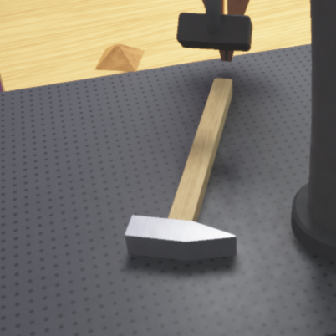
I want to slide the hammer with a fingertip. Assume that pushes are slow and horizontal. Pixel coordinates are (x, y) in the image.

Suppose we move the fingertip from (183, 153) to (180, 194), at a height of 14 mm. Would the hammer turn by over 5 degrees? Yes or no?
Yes
